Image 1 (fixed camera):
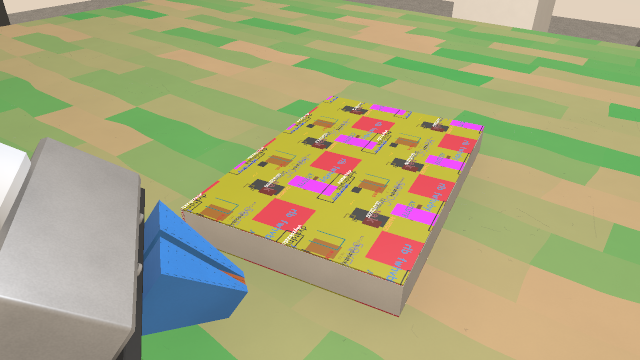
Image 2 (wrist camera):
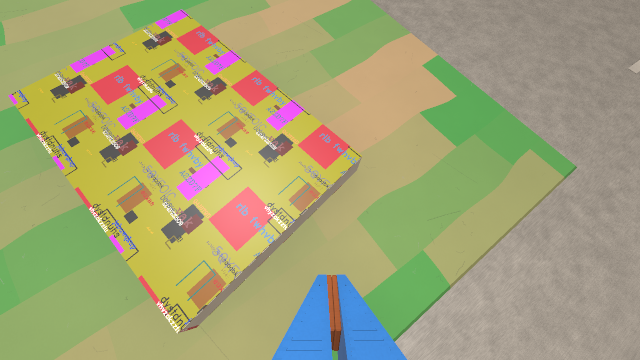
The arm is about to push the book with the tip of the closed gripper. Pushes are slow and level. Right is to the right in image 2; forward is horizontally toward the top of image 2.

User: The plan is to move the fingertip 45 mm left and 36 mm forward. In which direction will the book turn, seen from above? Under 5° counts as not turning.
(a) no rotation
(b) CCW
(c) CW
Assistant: a
